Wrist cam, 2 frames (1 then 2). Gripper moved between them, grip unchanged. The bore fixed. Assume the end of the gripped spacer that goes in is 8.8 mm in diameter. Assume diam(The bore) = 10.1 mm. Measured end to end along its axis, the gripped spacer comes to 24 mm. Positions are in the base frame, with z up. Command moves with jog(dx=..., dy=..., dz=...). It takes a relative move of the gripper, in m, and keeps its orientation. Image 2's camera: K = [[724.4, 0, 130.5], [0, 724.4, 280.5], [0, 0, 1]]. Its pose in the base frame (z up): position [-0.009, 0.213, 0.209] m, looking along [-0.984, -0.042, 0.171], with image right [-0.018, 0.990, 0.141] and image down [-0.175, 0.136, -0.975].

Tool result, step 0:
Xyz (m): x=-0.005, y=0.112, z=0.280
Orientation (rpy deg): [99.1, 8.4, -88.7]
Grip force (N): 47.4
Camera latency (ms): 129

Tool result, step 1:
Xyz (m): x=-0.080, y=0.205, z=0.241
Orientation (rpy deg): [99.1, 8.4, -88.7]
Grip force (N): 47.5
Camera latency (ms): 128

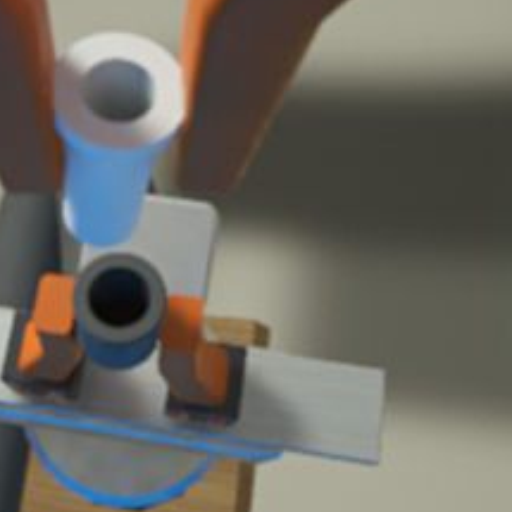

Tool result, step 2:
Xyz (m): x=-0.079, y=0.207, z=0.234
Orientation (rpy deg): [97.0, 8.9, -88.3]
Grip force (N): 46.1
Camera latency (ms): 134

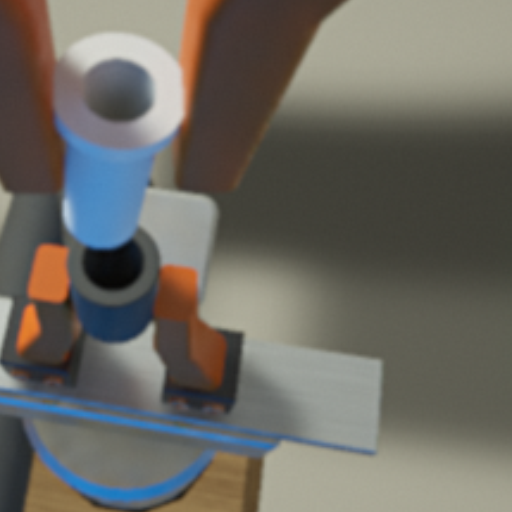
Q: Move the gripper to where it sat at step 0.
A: jog(dx=0.074, dy=-0.095, dz=0.046)
